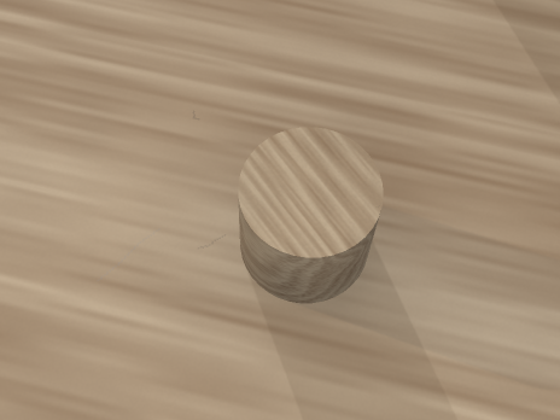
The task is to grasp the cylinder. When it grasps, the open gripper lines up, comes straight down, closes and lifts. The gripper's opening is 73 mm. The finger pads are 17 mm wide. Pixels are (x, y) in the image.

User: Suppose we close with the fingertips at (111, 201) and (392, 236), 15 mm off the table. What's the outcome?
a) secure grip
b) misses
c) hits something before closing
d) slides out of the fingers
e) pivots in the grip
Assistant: a
